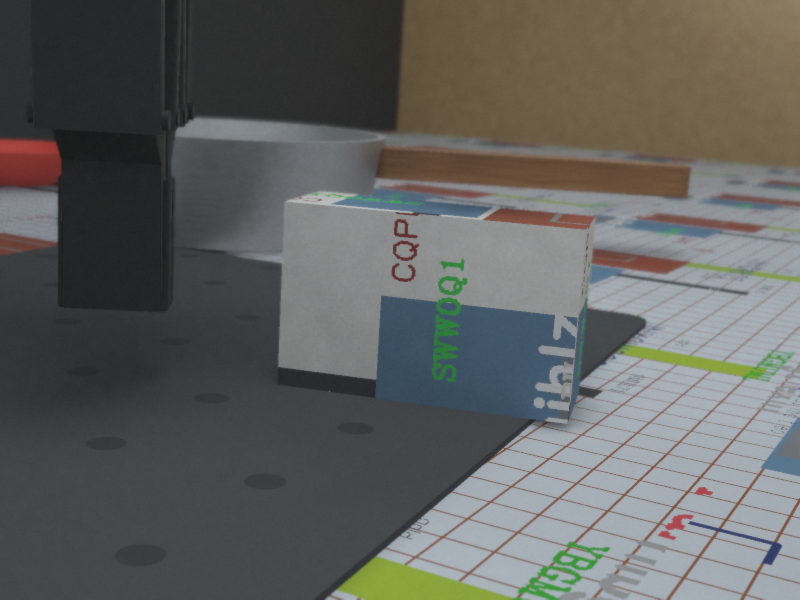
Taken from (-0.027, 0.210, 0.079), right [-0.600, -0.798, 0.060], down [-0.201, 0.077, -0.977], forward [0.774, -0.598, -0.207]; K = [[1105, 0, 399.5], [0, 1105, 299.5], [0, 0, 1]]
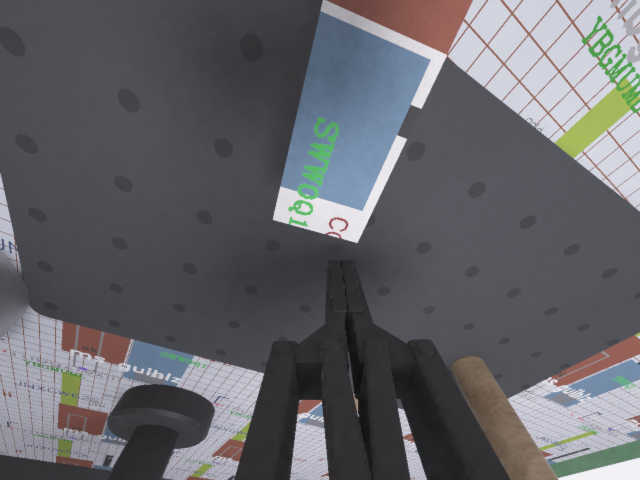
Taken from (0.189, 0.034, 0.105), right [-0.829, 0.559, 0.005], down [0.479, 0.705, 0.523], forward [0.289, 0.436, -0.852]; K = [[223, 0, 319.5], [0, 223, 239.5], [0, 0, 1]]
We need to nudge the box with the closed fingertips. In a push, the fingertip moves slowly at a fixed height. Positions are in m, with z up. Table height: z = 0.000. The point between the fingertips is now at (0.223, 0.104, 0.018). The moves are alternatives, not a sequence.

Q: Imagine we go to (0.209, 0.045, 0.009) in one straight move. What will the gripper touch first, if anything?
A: The box

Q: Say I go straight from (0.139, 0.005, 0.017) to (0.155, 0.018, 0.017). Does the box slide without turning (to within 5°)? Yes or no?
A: Yes

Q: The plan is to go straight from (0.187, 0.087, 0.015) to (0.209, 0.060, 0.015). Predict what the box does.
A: It slides, and turns clockwise by about 30° (seen from above).

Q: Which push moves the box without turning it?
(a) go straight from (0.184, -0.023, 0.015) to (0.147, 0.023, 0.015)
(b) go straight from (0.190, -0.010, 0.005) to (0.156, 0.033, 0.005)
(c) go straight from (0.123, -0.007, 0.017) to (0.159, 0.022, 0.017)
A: (c)

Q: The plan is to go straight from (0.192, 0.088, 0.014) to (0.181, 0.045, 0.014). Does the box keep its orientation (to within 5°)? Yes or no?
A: No

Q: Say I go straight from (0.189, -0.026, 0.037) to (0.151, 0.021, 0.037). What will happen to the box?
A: It slides, and turns clockwise by about 35° (seen from above).

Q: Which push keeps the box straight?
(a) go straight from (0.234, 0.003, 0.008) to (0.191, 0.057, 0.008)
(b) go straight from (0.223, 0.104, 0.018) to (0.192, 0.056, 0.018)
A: (b)
